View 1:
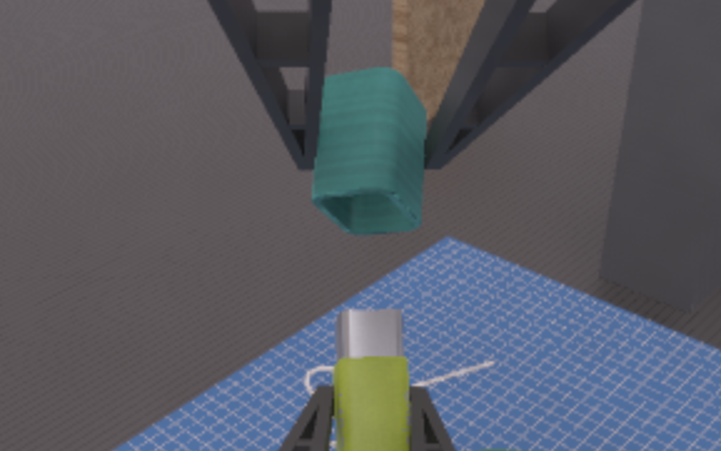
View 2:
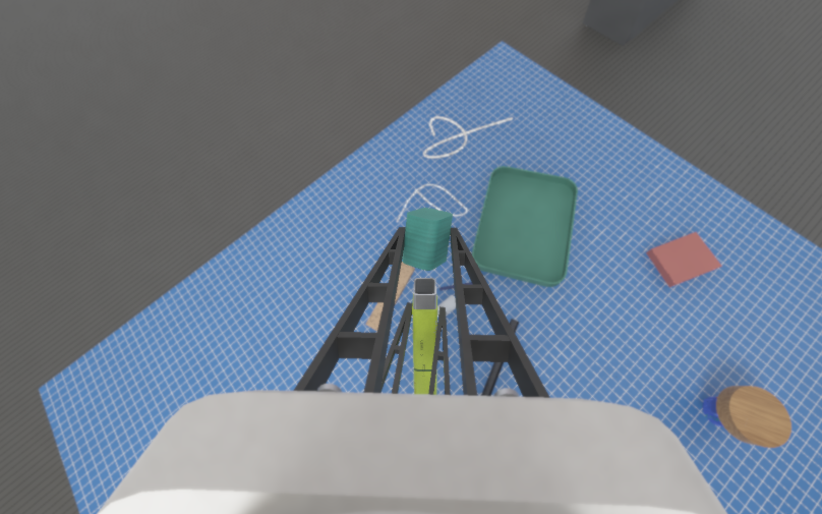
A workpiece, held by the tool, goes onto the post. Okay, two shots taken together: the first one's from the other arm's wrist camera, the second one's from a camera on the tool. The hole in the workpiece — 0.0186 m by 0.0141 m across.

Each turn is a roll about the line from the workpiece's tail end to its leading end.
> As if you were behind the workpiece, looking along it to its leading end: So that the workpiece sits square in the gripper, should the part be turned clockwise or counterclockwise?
counterclockwise
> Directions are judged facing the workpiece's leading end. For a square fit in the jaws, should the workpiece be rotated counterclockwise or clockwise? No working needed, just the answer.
clockwise
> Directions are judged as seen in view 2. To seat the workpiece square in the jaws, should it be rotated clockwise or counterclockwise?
counterclockwise
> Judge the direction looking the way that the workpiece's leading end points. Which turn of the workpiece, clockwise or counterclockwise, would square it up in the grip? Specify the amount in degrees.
counterclockwise, 27 deg
